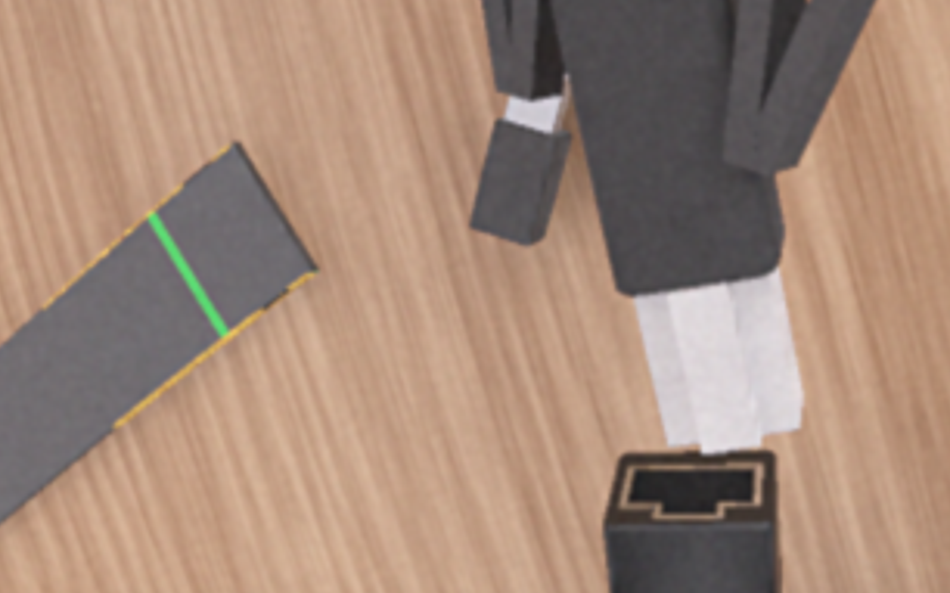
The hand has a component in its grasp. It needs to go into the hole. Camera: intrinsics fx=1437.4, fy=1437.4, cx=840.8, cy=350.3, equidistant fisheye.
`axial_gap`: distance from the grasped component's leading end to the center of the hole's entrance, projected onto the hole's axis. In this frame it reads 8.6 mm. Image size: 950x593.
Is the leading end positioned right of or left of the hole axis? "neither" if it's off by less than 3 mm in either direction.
right
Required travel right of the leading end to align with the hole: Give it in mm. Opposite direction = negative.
-4.4
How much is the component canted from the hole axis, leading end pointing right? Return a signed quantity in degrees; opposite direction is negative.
8
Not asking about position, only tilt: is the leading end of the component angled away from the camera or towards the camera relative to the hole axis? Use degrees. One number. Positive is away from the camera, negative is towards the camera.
-1
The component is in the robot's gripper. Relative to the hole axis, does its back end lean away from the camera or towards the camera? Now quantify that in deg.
1 degree away
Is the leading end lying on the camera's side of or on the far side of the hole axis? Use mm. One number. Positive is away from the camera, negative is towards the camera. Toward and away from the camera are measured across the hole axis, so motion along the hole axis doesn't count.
-4.6
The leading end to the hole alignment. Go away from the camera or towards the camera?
away
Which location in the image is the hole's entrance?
x=692, y=485
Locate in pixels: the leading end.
x=737, y=423
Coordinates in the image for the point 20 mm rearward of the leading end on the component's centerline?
x=692, y=209
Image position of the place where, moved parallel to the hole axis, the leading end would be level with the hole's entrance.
x=741, y=507
